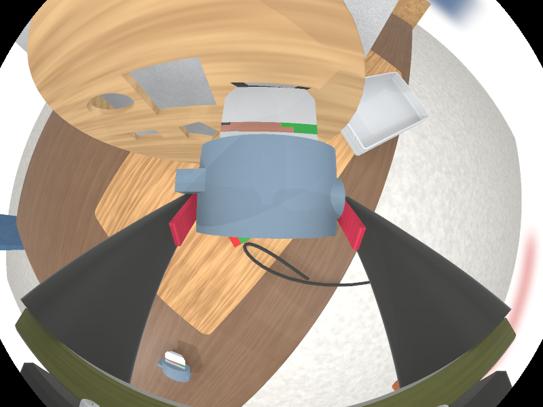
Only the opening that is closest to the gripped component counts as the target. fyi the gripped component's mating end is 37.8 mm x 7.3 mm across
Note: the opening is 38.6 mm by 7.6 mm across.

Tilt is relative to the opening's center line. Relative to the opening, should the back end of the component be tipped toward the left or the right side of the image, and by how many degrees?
Toward the left side, 2.9 degrees
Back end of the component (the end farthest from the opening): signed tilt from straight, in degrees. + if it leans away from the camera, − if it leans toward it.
2.8°
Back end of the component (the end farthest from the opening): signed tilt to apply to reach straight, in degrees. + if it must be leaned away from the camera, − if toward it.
-2.8°
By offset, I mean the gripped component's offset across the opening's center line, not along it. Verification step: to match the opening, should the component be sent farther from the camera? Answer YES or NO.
YES
